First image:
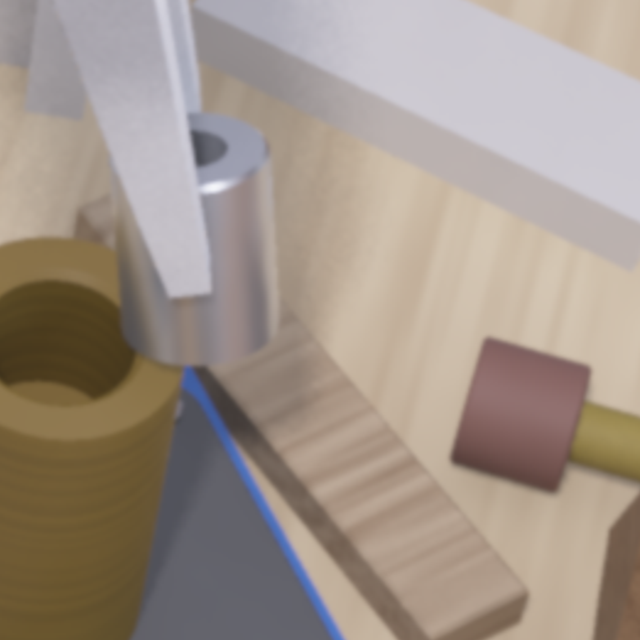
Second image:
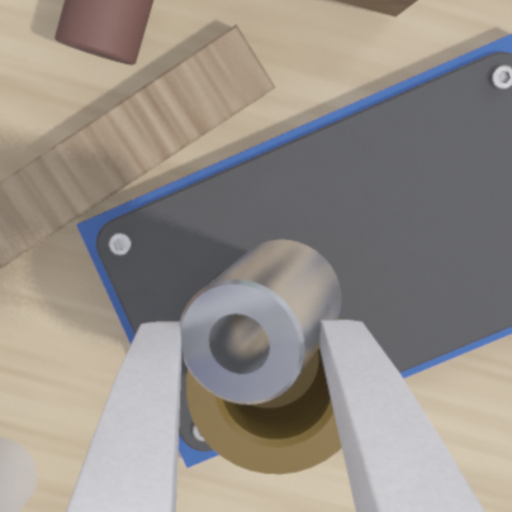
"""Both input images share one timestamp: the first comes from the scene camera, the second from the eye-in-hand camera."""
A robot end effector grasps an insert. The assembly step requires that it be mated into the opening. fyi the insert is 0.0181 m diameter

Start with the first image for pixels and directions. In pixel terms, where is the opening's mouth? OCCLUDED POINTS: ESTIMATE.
(58, 336)
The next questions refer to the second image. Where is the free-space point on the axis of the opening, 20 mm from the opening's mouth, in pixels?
(287, 420)
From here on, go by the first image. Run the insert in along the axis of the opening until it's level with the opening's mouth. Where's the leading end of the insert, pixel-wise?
(195, 348)
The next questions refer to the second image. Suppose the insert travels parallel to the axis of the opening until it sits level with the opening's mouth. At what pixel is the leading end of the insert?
(282, 291)
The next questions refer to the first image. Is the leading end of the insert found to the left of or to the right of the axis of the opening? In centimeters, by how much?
right, 1.6 cm
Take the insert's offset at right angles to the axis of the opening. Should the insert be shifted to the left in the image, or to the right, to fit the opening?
It should be shifted to the left.
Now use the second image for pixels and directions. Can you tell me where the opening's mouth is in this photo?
(277, 387)
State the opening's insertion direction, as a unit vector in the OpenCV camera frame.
[0.01, -0.17, 0.99]
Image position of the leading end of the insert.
(284, 295)
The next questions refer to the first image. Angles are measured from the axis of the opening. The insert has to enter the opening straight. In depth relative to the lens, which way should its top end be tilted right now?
Toward the lens
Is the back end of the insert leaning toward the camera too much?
No
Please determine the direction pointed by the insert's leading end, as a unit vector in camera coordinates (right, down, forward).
[0.14, 0.88, 0.45]
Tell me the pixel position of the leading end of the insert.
(200, 323)
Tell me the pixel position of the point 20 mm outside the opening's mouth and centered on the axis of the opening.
(73, 228)
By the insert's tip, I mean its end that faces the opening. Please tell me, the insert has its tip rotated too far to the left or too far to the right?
Too far to the right.
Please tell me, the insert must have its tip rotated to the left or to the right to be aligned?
To the left.
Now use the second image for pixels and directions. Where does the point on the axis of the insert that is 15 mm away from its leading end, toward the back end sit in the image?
(256, 325)
